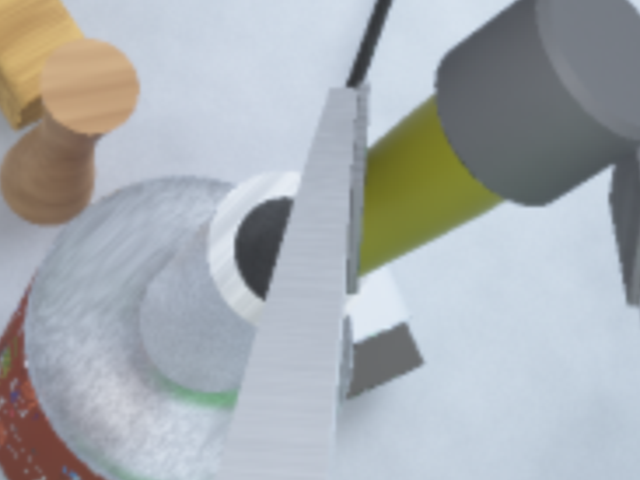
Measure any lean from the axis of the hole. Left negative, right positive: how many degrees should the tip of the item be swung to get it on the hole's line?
21°
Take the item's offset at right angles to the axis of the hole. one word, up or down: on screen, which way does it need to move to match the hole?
up
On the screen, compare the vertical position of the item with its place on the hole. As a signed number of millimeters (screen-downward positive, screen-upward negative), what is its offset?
+2.8 mm
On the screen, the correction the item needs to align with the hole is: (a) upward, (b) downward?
(a) upward
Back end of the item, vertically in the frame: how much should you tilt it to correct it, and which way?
12°, down
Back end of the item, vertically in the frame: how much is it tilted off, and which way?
12°, up
